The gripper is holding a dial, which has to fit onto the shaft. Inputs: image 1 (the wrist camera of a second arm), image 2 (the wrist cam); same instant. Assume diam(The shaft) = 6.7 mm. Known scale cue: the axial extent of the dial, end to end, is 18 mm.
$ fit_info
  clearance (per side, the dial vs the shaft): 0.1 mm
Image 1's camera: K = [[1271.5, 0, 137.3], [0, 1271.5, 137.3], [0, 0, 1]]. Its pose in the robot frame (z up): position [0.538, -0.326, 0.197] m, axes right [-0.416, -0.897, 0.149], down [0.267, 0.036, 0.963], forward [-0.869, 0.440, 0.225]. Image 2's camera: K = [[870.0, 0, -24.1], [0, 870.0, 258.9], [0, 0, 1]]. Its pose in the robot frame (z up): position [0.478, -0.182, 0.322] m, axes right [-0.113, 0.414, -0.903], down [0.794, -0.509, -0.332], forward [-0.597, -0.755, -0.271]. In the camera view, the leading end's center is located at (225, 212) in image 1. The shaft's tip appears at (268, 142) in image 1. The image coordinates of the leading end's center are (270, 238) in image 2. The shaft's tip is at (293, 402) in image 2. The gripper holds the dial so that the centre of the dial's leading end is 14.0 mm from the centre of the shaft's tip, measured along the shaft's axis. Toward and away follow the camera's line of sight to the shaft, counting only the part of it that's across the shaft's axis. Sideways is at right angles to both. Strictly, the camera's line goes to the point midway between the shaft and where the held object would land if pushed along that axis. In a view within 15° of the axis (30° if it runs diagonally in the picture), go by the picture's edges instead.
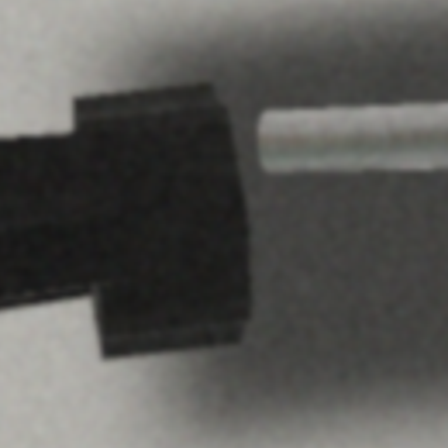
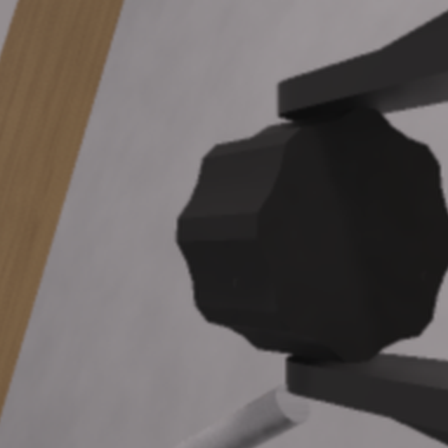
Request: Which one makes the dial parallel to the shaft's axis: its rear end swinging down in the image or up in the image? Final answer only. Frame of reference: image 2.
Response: up

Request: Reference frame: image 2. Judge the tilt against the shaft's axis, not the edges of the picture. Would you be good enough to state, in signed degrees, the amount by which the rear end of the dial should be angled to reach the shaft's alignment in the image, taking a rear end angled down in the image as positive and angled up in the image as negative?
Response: -25°

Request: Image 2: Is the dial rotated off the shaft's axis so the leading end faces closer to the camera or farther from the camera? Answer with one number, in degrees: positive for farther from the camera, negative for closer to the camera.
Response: 20

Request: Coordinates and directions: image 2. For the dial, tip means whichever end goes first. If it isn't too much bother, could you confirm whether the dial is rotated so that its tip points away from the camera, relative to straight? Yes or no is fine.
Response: Yes
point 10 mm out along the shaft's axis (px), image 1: (187, 145)
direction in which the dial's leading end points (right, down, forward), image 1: [0.99, -0.11, 0.09]
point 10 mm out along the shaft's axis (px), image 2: (339, 377)
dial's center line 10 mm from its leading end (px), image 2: (317, 236)
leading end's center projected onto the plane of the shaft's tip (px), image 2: (213, 282)
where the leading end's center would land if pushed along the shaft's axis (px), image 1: (328, 210)
